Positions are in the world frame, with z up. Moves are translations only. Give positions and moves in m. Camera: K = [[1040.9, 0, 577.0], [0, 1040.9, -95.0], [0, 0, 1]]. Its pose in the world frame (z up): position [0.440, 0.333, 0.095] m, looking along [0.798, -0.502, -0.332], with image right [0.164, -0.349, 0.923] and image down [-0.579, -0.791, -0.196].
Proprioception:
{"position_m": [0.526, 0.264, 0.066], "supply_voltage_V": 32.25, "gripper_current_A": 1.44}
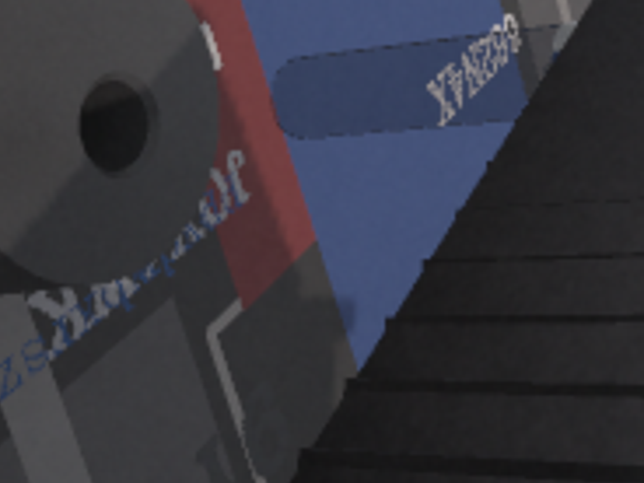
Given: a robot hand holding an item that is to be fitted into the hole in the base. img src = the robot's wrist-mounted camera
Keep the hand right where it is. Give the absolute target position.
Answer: [0.526, 0.264, 0.066]
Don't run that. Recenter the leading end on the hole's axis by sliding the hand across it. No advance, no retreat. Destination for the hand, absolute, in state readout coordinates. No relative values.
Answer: [0.522, 0.268, 0.066]
